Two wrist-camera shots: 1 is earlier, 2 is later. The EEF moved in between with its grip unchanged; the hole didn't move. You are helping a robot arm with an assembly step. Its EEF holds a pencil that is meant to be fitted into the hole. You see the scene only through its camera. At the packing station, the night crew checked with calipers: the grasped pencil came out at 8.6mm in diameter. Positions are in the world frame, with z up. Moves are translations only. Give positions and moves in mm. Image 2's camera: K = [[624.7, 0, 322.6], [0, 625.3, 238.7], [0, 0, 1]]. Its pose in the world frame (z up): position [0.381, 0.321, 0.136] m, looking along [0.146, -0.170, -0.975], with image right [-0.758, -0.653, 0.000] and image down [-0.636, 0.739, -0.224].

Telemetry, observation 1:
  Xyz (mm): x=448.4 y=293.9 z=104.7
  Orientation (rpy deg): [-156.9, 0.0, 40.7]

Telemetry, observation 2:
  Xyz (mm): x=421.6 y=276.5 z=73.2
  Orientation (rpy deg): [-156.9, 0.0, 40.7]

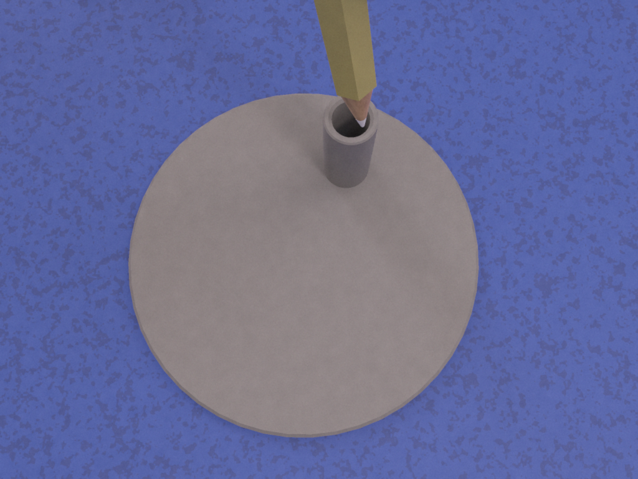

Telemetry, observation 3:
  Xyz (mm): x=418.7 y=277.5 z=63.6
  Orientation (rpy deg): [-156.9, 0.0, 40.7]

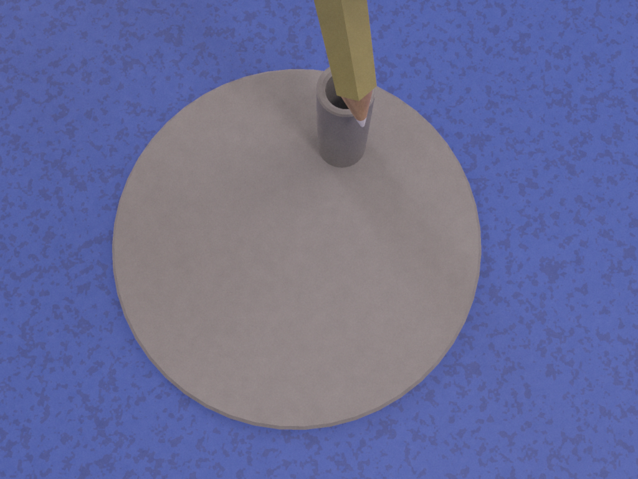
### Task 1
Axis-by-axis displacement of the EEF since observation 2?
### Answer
x=-2.9 y=1.0 z=-9.6
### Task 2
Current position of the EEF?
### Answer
x=418.7 y=277.5 z=63.6
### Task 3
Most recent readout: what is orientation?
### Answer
[-156.9, 0.0, 40.7]
